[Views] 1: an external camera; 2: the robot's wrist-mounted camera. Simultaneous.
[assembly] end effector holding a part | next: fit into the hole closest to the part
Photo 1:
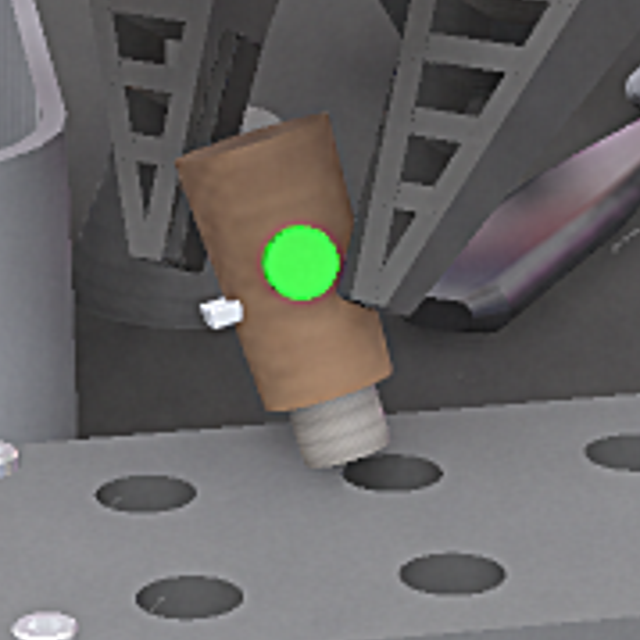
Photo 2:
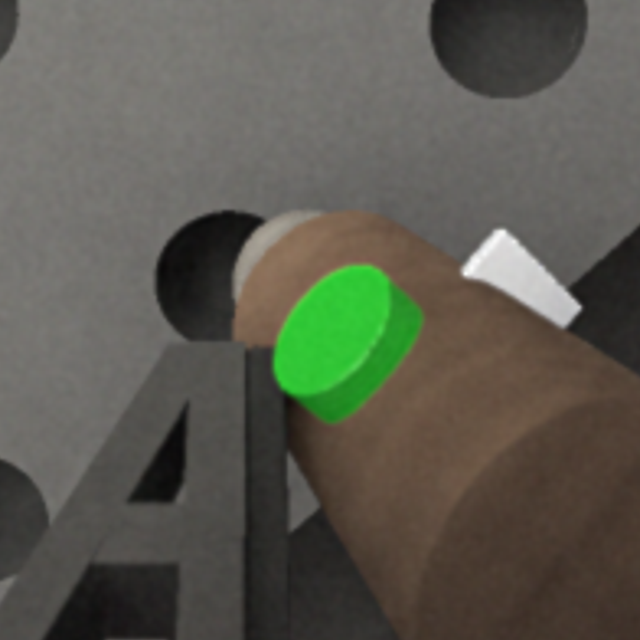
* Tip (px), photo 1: [348, 453]
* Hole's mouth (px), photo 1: [392, 473]
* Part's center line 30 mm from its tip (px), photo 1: [258, 161]
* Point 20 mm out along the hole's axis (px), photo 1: [391, 279]
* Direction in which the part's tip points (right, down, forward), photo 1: [0.30, 0.94, 0.14]
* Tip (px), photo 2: [296, 273]
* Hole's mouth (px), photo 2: [229, 282]
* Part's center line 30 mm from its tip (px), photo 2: [557, 542]
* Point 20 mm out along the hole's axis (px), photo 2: [220, 444]
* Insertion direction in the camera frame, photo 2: [0.00, -0.22, 0.97]
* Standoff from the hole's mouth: 1.6 mm
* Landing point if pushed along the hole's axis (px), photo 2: [295, 263]
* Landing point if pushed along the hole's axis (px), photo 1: [348, 468]
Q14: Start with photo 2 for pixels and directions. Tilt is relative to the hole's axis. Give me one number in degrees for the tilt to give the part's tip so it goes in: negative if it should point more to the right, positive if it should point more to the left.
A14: -19.9°
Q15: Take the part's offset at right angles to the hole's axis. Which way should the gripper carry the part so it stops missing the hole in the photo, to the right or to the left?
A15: It should carry it to the left.
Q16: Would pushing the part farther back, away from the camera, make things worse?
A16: No
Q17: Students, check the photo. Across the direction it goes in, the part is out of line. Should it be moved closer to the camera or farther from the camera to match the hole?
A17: Farther
